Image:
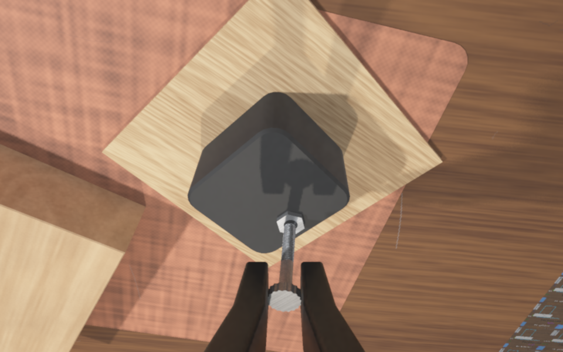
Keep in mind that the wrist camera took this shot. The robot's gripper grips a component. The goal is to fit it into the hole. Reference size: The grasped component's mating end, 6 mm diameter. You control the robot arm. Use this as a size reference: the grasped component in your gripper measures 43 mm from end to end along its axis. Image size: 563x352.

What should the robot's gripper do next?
Swing the component's back end 3° right, pivoting on its leading end. Then slide it straight in.
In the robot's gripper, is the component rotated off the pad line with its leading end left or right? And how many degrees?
right, 4°
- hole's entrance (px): [290, 225]
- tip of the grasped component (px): [290, 227]
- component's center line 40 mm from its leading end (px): [284, 294]
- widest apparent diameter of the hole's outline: 14 px
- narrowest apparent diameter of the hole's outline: 10 px
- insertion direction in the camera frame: [0.02, -0.60, 0.80]
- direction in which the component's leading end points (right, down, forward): [0.07, -0.60, 0.80]
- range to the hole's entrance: 20.1 cm
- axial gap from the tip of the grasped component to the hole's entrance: 0.2 cm
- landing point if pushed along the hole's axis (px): [290, 225]
